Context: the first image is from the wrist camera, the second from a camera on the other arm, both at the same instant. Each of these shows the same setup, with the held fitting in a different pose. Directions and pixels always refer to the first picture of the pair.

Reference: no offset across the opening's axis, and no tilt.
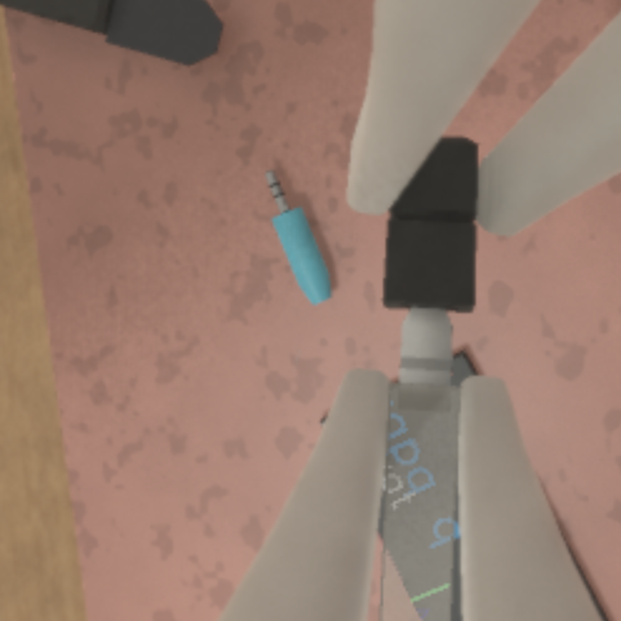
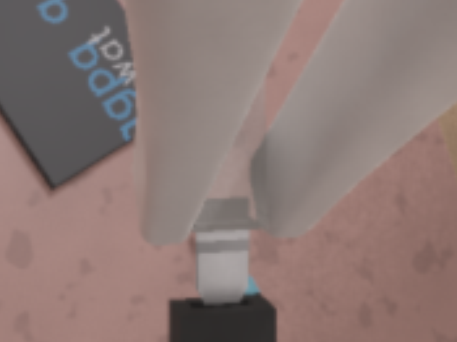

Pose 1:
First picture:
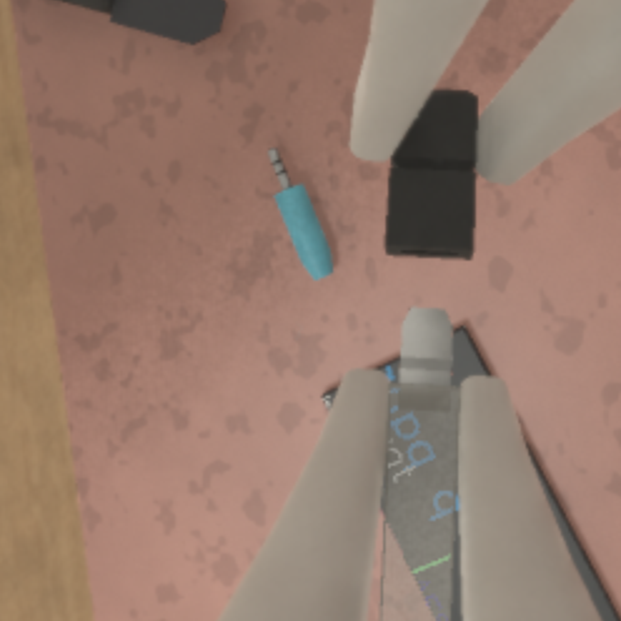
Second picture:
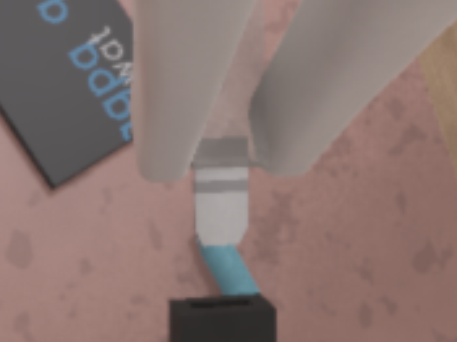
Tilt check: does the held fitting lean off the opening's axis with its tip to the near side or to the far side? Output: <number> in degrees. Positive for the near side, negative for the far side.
0
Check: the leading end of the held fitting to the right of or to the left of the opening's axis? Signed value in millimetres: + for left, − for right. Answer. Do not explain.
-0.2
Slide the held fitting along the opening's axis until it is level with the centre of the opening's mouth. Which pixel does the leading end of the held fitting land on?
(430, 252)
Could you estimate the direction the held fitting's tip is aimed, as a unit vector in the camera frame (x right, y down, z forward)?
[0.06, -0.94, 0.33]
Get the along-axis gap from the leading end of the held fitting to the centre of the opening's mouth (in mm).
7.6

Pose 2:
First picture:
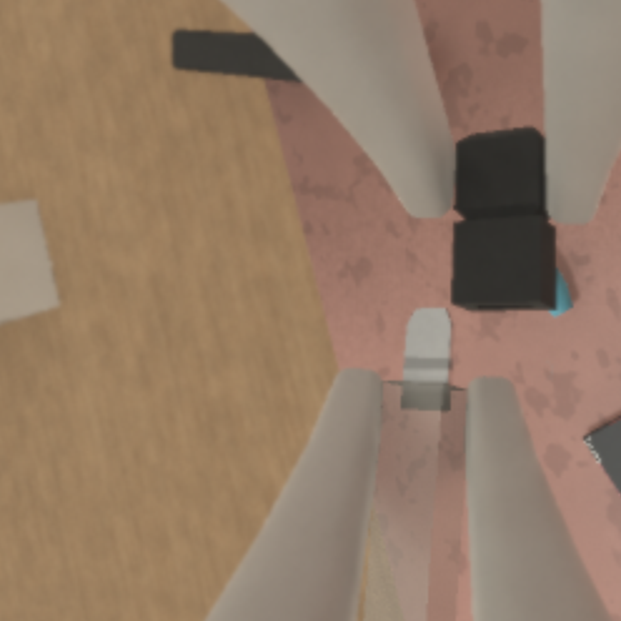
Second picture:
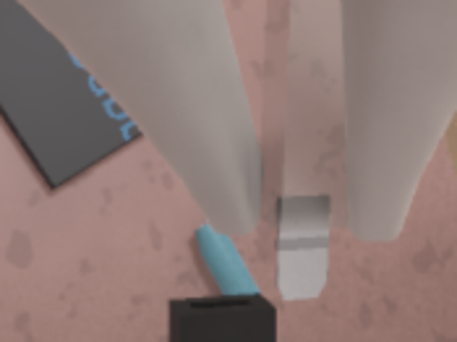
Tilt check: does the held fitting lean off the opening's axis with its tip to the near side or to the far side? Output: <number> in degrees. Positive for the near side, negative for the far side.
-3
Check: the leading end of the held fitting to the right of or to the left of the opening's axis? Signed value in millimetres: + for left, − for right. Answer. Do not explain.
9.4
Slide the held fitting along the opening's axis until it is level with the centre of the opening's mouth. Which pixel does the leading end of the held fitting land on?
(431, 307)
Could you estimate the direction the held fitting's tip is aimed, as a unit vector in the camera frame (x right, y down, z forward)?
[0.09, -0.92, 0.38]
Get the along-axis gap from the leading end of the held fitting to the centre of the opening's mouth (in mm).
0.2

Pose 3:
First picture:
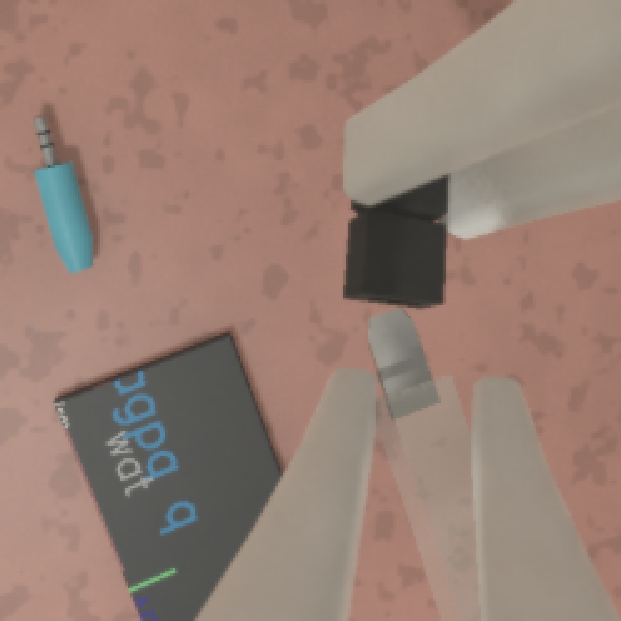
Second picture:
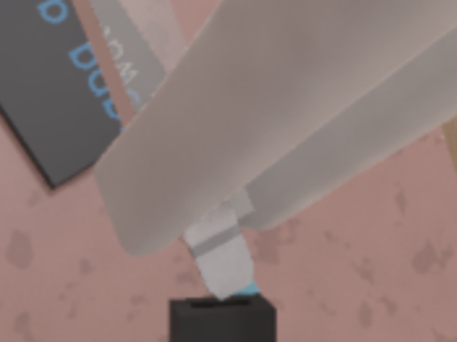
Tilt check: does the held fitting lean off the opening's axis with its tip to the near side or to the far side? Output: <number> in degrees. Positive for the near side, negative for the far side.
6
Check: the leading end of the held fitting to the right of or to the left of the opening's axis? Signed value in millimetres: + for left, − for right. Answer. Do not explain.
1.1
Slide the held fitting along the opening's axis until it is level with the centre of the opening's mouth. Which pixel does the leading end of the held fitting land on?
(385, 299)
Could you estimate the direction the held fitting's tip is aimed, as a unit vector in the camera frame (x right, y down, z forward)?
[-0.32, -0.92, 0.23]
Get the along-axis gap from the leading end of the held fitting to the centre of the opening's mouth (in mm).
1.8
